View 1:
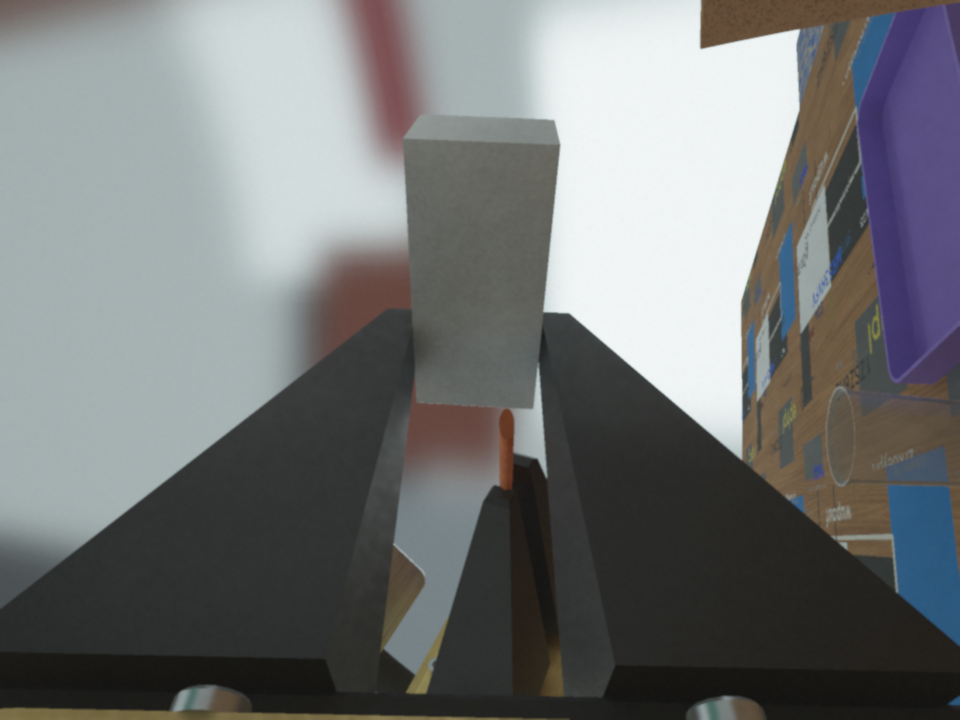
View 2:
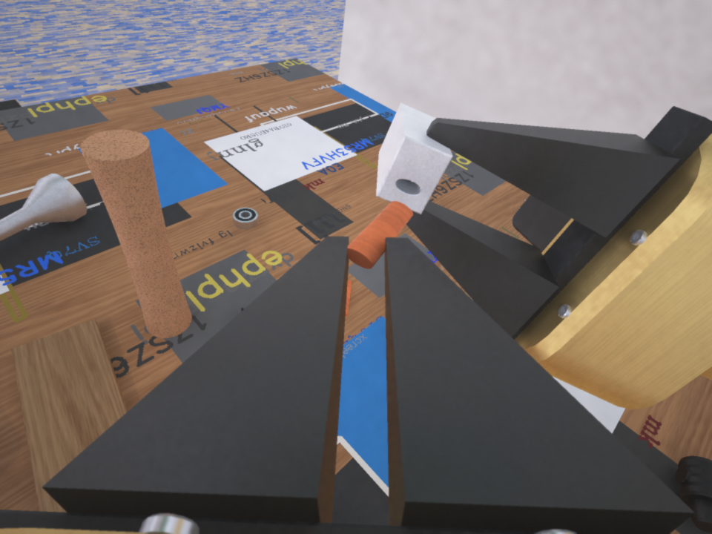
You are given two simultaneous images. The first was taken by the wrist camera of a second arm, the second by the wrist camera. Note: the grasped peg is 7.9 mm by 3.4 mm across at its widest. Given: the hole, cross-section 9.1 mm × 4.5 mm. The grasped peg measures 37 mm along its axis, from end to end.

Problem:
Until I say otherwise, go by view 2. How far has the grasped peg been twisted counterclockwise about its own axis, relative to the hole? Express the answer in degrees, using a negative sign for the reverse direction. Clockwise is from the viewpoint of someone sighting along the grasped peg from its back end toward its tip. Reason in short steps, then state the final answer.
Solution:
Across its tip, its midline runs from (391, 202) to (412, 215)
Matched to the hole, that would run from (391, 202) to (412, 214)
So it's rolled about 2° clockwise
Answer: -2

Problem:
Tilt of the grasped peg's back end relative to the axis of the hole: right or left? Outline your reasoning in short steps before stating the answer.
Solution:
Tip at (401, 208)
30 mm back along its center line: (368, 246)
If it were straight, that would be at (405, 260)
The difference has a component of 35.1 px left
At about 4.0 px/mm, that's 35.1 / 4.0 = 8.8 mm
Its back end leans asin(8.8 / 30) = 17° that way, so its tip points right
Answer: left

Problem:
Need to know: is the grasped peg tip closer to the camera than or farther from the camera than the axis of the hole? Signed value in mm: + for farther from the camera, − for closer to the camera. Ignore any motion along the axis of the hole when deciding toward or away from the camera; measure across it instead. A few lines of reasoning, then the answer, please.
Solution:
View 2: tip at (401, 208), hole at (408, 187)
View 1: tip at (506, 423), hole at (495, 382)
Let g be the gap along the axis, d the offset away from view 2's camera, and s the offset to the right in view 2
s ≈ -2.6 mm
In view 2 it looks 6.3 mm out along the axis: 0.38 g + 0.92 d + 0.02 s = 6.3
In view 1 it looks 8.9 mm out along the axis: 0.8 g + 0.3 d + 0.52 s = 8.9
Solving: g = 12.1 mm, d = 1.9 mm
Answer: +1.9

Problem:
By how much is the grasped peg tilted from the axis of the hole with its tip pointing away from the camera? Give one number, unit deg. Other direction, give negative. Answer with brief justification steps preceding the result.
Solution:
Tip at (401, 208)
30 mm back along its center line: (368, 246)
If it were straight, that would be at (405, 260)
The difference has a component of 13.4 px closer to the camera
At about 3.42 px/mm, that's 13.4 / 3.42 = 3.9 mm
Its back end leans asin(3.9 / 30) = 7° that way, so its tip points farther from the camera
Answer: +7

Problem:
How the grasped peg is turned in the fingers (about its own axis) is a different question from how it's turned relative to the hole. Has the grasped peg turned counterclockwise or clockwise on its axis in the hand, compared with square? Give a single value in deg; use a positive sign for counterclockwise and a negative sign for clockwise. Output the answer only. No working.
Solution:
-24
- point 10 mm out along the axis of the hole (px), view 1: (493, 419)
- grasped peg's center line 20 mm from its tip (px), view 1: (506, 464)
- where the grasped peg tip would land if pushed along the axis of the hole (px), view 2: (400, 193)
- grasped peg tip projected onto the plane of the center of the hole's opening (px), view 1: (510, 379)
